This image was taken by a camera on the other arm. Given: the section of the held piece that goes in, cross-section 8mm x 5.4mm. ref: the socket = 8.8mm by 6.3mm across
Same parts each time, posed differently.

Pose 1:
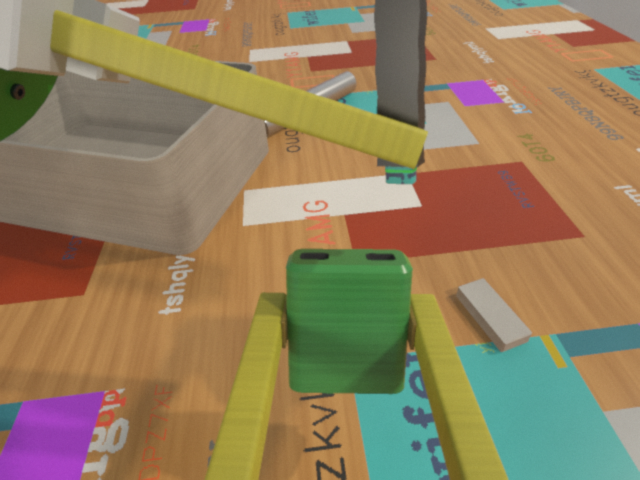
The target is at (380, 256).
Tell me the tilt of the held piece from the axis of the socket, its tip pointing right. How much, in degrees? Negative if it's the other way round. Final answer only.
+3
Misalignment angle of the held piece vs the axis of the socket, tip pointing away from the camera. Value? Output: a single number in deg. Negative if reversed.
+2
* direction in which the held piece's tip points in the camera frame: [0.06, 0.94, 0.34]

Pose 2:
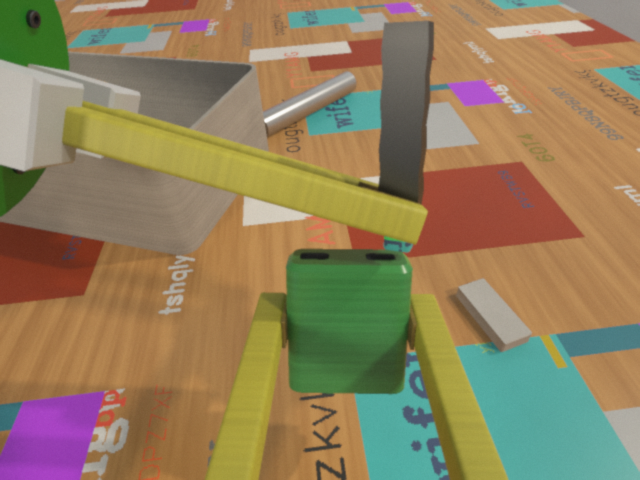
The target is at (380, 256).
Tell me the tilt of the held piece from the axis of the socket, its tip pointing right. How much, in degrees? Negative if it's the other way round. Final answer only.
+1
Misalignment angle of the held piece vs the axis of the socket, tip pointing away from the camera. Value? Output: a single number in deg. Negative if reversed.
+6
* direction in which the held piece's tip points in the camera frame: [0.02, 0.92, 0.40]

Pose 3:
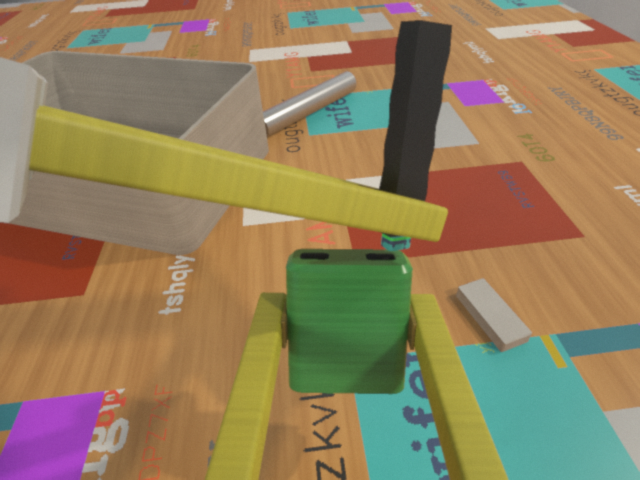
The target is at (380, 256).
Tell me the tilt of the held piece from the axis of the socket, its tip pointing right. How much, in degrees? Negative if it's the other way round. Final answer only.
-4
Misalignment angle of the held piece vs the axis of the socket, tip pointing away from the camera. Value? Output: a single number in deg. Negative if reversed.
+3
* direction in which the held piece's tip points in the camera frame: [-0.07, 0.93, 0.37]

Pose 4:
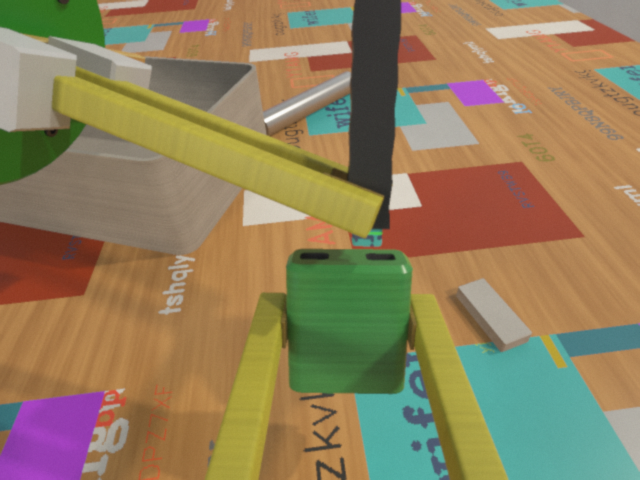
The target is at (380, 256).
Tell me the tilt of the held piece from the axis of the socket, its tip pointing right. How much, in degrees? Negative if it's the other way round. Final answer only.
0
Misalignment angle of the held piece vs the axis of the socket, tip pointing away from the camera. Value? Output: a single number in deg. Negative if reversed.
-3
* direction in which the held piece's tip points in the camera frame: [-0.01, 0.96, 0.27]
